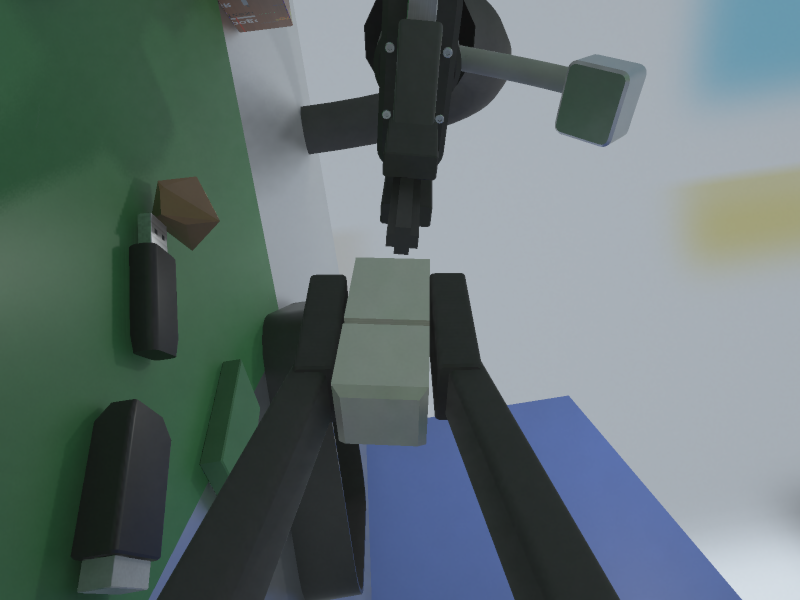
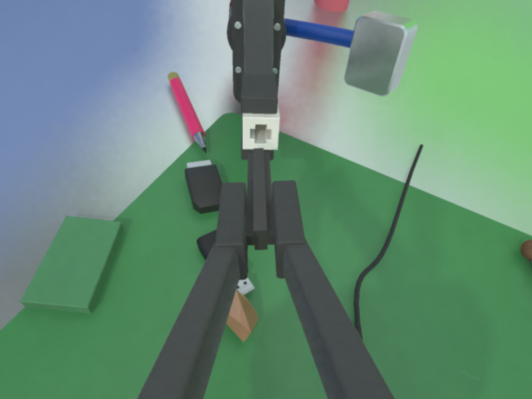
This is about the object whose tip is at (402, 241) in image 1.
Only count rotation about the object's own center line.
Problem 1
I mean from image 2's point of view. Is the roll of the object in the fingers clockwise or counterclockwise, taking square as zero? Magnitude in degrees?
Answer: 0 degrees
